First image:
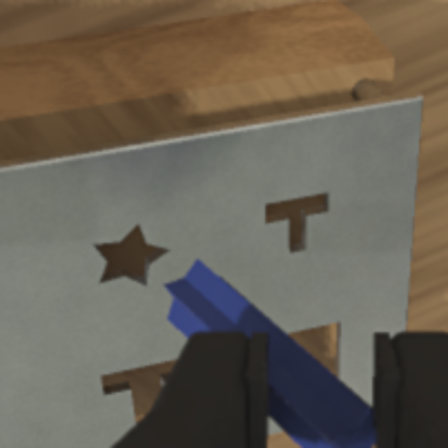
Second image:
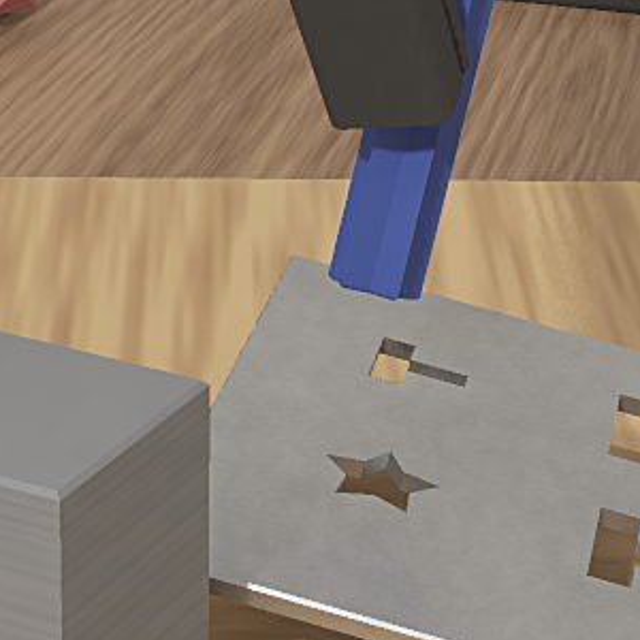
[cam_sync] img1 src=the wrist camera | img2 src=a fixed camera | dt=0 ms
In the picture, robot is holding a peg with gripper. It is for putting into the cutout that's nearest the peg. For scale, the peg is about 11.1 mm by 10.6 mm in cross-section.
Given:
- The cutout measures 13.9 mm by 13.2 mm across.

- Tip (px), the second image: [371, 291]
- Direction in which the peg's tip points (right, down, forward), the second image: [-0.24, 0.97, 0.08]
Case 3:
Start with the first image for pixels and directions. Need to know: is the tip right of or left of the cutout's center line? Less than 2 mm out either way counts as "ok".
Right
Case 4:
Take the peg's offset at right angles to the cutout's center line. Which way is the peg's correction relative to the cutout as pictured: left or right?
Left
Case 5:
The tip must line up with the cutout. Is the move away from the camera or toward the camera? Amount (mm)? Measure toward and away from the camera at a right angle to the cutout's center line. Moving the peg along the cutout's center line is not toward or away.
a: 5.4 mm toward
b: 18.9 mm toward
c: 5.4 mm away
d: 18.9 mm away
c
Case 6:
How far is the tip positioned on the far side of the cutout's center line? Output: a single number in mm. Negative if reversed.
-5.4
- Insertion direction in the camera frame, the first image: [-0.31, -0.61, 0.73]
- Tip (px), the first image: [189, 289]
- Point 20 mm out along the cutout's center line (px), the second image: [418, 328]
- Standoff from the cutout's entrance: 19.9 mm
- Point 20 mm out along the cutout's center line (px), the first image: [153, 329]
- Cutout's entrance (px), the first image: [129, 257]
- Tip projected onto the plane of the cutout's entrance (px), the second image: [334, 439]
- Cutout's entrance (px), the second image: [379, 479]
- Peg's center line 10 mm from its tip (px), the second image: [392, 207]
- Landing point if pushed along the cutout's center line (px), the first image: [162, 219]
